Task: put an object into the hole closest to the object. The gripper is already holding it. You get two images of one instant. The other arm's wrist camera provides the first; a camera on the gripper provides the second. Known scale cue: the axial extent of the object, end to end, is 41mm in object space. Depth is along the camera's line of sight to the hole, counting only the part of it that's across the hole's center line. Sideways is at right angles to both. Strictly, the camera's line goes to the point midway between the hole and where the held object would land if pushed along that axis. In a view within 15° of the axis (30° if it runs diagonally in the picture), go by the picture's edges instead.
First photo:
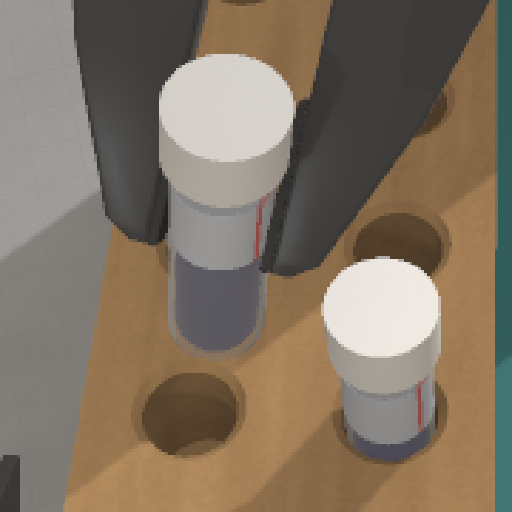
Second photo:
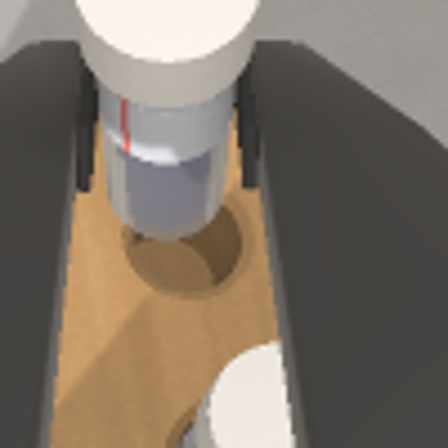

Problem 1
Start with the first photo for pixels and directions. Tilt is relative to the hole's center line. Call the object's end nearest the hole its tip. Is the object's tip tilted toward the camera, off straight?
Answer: No.
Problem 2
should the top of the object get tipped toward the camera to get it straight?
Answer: no
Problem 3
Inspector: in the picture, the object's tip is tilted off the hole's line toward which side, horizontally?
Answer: Left
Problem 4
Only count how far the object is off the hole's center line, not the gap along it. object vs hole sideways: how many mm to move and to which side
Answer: 5.2 mm, left
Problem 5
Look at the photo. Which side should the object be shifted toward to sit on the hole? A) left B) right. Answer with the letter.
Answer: A
